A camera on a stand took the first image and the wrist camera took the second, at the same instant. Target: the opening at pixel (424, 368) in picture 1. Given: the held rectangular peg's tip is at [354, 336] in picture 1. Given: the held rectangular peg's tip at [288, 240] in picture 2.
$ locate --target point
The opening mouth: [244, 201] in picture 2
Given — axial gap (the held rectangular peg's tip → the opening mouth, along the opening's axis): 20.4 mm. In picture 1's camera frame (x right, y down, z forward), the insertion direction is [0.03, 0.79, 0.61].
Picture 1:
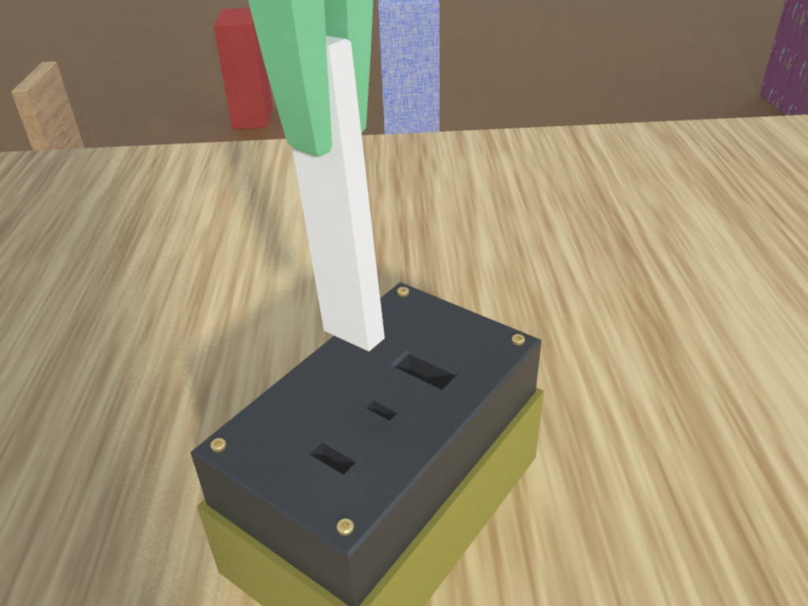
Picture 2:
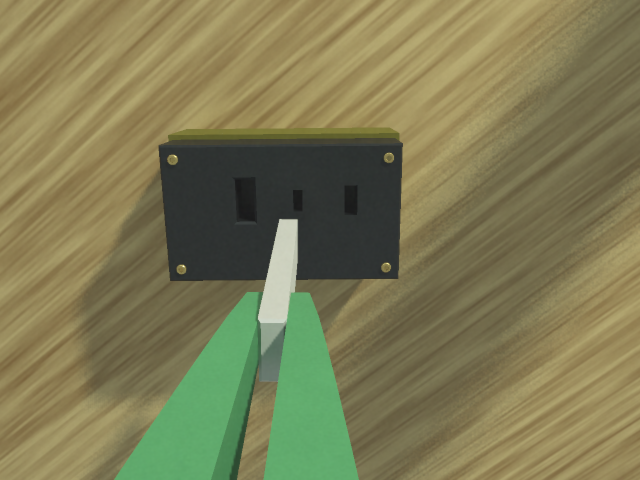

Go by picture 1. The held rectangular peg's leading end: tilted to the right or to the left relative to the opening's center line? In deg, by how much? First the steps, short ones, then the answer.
Leading end at [354, 336]
50 mm back along its center line: [330, 169]
If it were straight, that would be at [338, 172]
The difference has a component of 8.8 px to the left
At about 4.28 px/mm, that's 8.8 / 4.28 = 2.1 mm
Its back end leans asin(2.1 / 50) = 2° that way, so its leading end points to the right
=> 2° right
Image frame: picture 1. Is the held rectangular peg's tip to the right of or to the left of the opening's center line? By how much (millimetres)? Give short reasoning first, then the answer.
Leading end at [354, 336], opening at [424, 368]
Gap along the axis ≈ 20.4 mm
Pushed straight in, it lands at [359, 389]
Its miss has a component of 66.5 px to the left
Scale that way ≈ 3.37 px/mm
Offset = 66.5 / 3.37 = 19.7 mm
=> 19.7 mm left
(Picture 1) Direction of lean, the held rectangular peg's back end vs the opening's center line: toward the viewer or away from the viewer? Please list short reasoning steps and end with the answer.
Leading end at [354, 336]
50 mm back along its center line: [330, 169]
If it were straight, that would be at [338, 172]
The difference has a component of 3.1 px away from the viewer
At about 1.97 px/mm, that's 3.1 / 1.97 = 1.6 mm
Its back end leans asin(1.6 / 50) = 2° that way, so its leading end points toward the viewer
=> away
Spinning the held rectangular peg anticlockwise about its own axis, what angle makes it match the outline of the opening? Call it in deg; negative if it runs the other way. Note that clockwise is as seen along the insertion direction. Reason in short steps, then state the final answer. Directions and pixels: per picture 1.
Across its leading end, its midline runs from [348, 341] to [360, 331]
Matched to the opening, that would run from [348, 341] to [359, 331]
So it's rolled about 1° clockwise
=> 1
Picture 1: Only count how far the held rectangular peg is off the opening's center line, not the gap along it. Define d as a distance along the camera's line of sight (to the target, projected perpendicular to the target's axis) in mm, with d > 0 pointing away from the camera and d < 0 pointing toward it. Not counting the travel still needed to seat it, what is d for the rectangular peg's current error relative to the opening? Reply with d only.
-7.4
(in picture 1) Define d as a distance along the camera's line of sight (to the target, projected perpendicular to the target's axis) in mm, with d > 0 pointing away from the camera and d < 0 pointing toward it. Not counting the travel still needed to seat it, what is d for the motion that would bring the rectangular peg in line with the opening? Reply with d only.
7.4
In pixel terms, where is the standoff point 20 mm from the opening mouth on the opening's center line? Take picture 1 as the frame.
[423, 316]
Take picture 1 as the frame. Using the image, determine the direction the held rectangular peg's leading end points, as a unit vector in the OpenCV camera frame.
[0.07, 0.81, 0.58]
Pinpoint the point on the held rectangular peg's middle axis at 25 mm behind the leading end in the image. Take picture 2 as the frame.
[285, 264]
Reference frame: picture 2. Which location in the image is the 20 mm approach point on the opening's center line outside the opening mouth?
[237, 212]
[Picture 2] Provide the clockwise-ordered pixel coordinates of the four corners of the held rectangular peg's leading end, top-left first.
[281, 220], [295, 220], [295, 259], [281, 259]
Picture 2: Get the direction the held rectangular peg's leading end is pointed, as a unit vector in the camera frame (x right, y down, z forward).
[-0.01, -0.32, 0.95]
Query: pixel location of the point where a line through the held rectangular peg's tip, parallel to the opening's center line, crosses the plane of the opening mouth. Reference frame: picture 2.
[291, 226]
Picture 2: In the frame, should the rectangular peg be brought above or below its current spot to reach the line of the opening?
Above
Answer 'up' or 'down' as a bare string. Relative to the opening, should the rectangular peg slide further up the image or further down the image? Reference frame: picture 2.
up
